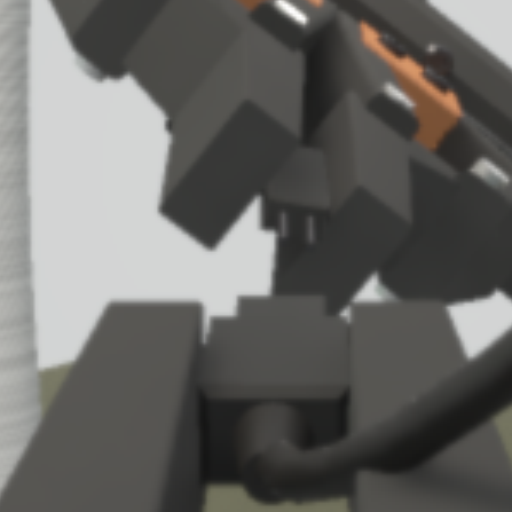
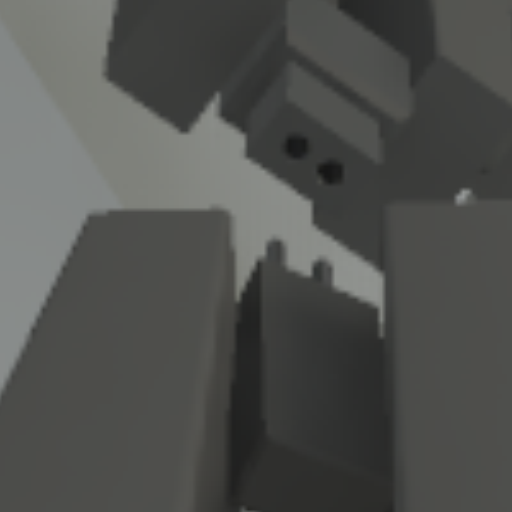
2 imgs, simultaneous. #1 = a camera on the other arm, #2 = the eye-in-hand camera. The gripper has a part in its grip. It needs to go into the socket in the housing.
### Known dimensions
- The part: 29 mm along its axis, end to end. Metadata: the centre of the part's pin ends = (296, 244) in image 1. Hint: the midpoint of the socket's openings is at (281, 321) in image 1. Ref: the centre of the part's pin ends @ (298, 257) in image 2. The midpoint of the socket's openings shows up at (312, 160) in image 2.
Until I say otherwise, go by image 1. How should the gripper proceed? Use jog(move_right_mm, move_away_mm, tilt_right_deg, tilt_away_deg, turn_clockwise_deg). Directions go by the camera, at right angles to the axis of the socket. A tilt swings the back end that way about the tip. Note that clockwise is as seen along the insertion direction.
jog(-0.9, 0.6, 2, 2, 11)
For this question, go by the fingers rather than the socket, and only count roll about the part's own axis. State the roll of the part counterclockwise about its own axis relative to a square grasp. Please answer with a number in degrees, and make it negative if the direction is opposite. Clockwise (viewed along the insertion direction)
-27
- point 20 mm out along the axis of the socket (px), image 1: (286, 249)
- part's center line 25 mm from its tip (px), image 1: (292, 170)
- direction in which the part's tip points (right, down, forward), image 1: [0.03, 0.26, -0.96]
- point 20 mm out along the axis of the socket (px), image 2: (307, 276)
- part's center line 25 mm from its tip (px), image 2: (314, 455)
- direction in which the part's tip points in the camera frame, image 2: [-0.05, -0.22, 0.97]
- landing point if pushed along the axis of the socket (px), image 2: (305, 145)
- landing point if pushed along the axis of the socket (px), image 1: (293, 315)
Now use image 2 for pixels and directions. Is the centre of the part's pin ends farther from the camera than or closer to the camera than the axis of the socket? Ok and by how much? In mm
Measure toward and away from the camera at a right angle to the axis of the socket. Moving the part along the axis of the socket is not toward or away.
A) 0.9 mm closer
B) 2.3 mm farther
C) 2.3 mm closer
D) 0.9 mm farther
A
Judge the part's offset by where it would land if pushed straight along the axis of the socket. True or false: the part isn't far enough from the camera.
True
